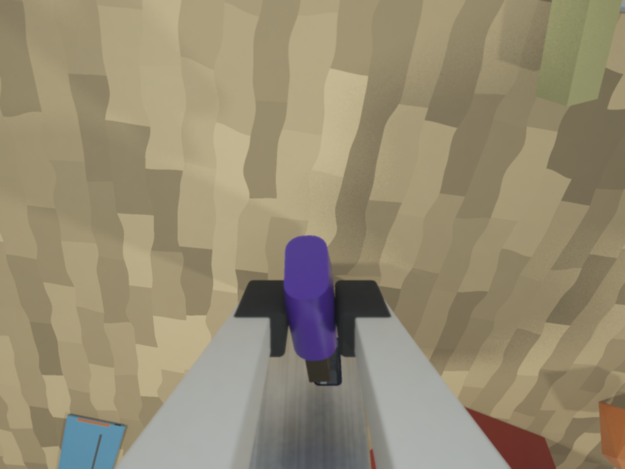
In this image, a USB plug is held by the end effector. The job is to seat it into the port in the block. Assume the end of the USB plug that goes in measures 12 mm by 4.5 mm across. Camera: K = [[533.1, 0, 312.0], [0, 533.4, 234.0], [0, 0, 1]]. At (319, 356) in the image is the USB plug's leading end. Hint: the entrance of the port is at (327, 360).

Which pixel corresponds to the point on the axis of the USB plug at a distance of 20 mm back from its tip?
(311, 303)

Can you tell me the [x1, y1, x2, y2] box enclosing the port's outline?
[315, 338, 339, 383]

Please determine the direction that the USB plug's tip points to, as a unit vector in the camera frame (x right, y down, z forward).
[0.08, 0.66, 0.75]

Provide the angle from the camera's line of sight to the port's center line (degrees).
38

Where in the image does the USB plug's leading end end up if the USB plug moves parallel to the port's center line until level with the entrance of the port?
(319, 379)

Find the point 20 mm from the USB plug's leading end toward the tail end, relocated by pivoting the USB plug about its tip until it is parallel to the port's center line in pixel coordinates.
(320, 288)

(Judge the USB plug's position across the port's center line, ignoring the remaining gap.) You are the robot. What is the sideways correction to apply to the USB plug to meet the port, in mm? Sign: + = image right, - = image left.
+2 mm

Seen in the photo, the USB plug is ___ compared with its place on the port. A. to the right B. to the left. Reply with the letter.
B

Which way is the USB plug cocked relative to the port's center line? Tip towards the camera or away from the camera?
Away

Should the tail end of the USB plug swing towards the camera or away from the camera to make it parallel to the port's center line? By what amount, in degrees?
10° away

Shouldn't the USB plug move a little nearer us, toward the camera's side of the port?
No

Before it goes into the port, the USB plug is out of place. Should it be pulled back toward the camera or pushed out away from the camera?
Pushed out

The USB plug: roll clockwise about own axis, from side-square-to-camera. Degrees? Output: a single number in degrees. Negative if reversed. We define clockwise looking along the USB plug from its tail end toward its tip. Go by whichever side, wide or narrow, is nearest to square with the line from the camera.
7
